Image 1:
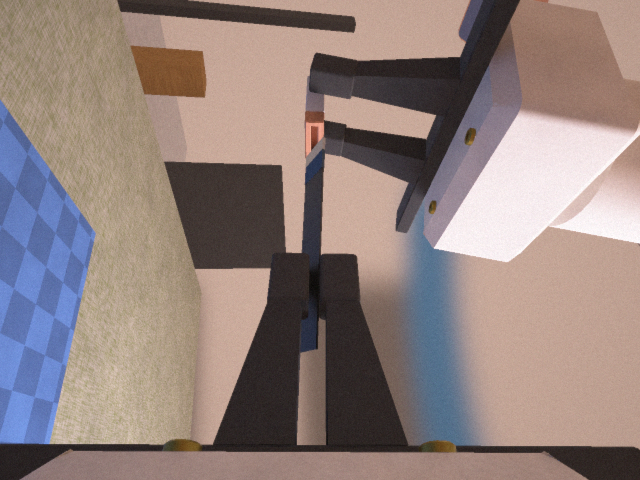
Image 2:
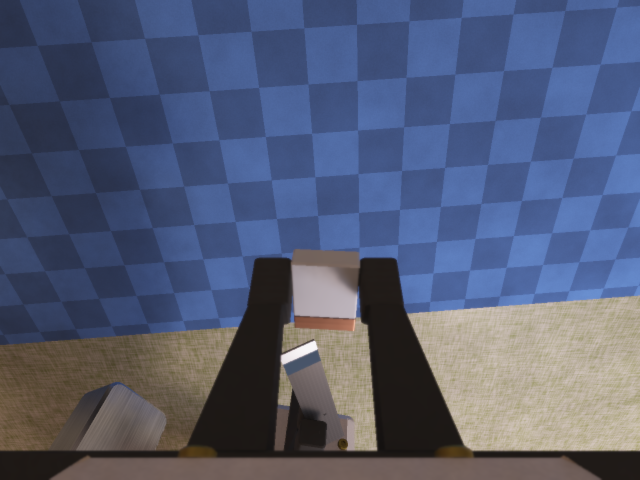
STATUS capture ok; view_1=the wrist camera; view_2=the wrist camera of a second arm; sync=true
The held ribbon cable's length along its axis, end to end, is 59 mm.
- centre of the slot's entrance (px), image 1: [314, 142]
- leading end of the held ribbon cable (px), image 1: [315, 147]
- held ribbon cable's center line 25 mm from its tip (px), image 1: [312, 223]
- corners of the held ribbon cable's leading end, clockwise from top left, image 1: [322, 137], [325, 137], [308, 157], [306, 157]
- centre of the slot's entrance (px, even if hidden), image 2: [325, 321]
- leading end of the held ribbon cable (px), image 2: [296, 347]
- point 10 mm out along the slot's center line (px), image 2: [324, 344]
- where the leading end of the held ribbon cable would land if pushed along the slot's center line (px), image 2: [295, 322]
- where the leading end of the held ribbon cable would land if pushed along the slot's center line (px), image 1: [316, 121]
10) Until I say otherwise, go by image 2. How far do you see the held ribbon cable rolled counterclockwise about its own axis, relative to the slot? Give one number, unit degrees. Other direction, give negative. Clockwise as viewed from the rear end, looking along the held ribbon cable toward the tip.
-25
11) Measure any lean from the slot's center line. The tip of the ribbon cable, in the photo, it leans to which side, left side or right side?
left
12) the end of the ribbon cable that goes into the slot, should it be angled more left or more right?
right
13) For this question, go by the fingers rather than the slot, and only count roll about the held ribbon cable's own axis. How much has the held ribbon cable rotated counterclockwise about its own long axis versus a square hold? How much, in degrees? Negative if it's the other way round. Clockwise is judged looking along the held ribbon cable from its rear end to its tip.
-25
